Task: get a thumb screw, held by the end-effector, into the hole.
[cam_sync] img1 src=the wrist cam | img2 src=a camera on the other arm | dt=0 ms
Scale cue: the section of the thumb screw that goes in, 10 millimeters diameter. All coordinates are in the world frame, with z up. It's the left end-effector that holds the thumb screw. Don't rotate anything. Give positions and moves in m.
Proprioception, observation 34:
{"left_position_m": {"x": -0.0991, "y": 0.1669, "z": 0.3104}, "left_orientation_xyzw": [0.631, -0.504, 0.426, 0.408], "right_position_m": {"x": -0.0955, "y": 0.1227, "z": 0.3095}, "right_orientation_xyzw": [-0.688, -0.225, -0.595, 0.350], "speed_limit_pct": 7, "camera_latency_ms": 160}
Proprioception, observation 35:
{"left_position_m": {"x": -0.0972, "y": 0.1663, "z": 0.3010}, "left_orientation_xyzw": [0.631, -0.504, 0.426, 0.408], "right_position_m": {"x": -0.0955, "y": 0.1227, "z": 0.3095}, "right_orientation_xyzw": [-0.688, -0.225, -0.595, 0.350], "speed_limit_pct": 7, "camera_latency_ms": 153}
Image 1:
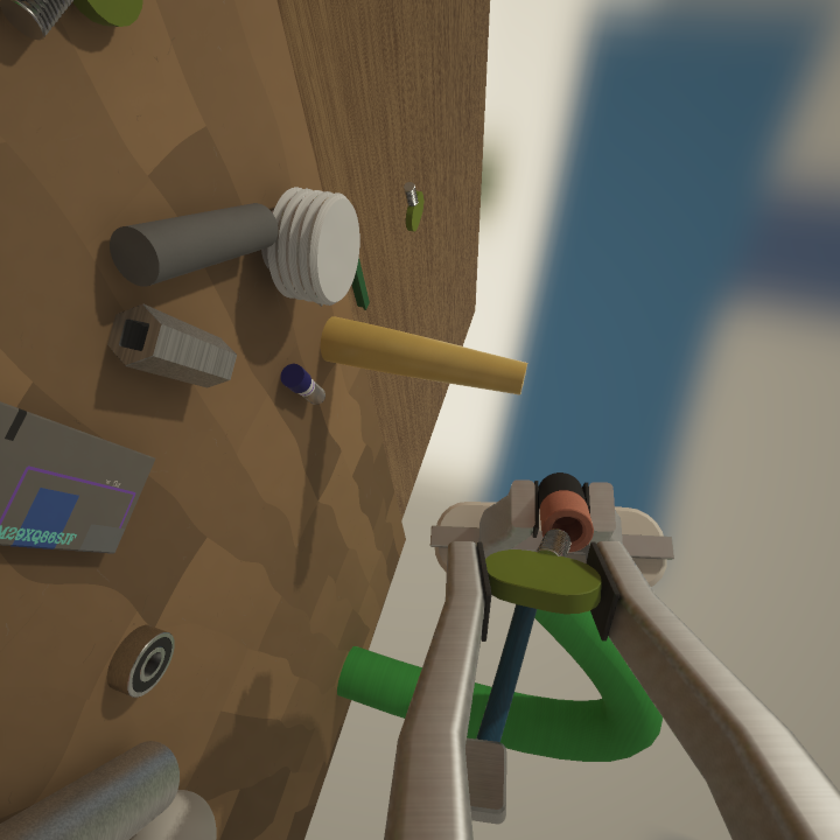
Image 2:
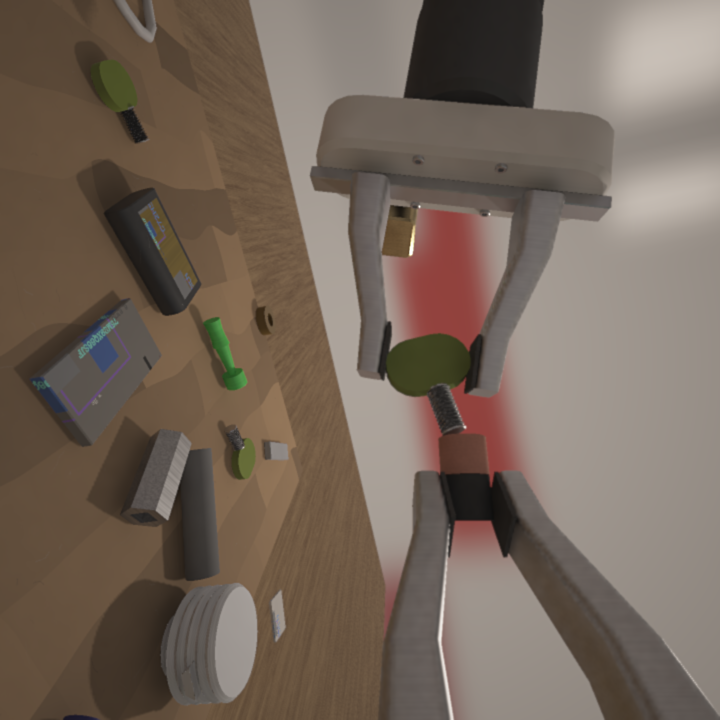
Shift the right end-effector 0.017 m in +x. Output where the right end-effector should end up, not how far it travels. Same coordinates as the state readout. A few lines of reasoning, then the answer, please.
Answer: Now at {"x": -0.0955, "y": 0.1227, "z": 0.3095}
Move by {"x": 0.0170, "y": 0.0000, "z": 0.0000}
x: -0.0955 + 0.0170 = -0.0785
y: 0.1227 + 0.0000 = 0.1227
z: 0.3095 + 0.0000 = 0.3095
=> {"x": -0.0785, "y": 0.1227, "z": 0.3095}
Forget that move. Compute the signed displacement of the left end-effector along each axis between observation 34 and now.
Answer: {"x": 0.0019, "y": -0.0006, "z": -0.0094}
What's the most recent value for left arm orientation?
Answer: [0.631, -0.504, 0.426, 0.408]
